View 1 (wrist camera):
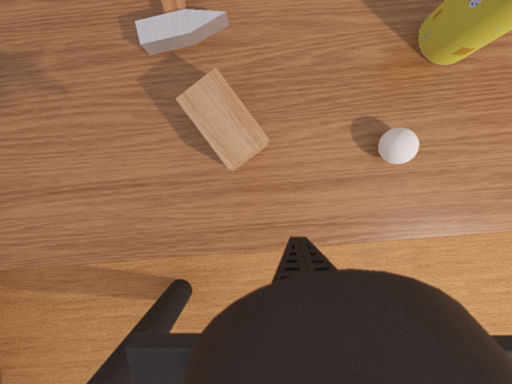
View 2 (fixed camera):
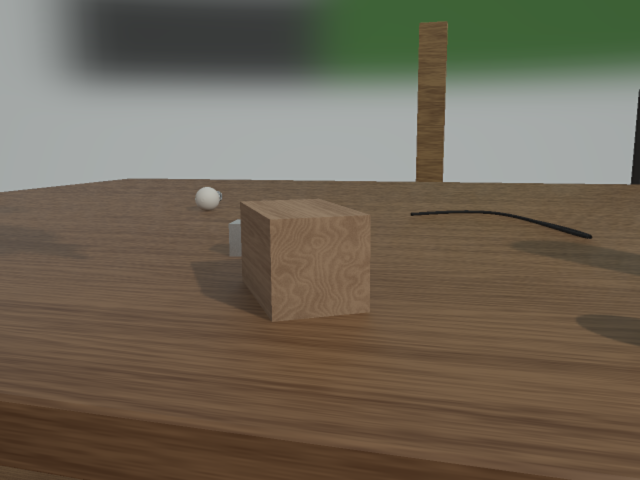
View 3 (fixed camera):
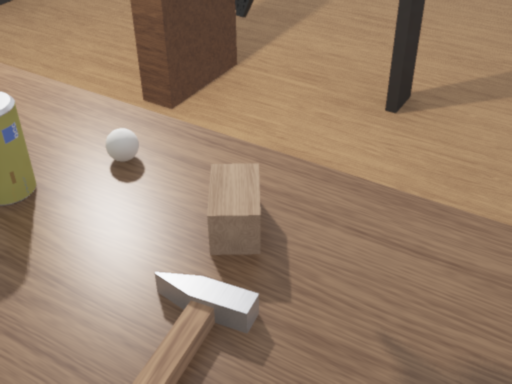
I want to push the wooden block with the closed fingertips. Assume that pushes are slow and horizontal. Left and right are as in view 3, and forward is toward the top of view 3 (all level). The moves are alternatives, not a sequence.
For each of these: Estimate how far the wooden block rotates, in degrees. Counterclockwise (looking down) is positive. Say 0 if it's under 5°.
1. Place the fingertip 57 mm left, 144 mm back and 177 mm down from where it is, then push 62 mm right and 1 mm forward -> 51
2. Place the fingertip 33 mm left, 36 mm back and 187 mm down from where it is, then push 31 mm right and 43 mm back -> -11
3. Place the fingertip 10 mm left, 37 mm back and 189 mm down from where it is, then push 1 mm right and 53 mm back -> 0
